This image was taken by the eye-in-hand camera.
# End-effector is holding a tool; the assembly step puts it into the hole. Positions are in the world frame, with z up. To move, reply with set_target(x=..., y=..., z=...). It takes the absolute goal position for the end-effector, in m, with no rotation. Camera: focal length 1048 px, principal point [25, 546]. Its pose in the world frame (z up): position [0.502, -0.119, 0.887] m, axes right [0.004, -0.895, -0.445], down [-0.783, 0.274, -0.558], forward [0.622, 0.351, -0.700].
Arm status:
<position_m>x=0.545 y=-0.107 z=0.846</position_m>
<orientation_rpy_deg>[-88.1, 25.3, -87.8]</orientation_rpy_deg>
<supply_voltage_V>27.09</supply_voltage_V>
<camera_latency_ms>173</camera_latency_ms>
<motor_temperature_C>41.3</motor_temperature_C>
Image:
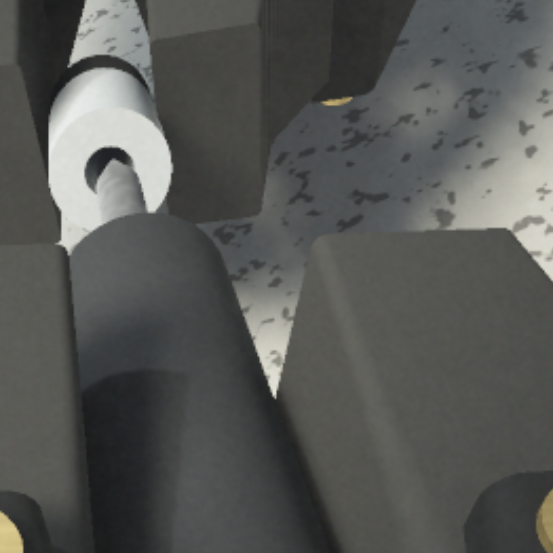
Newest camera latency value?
173 ms
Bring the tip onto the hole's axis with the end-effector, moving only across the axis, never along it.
set_target(x=0.544, y=-0.106, z=0.844)
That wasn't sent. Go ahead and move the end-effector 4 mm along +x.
set_target(x=0.549, y=-0.107, z=0.846)
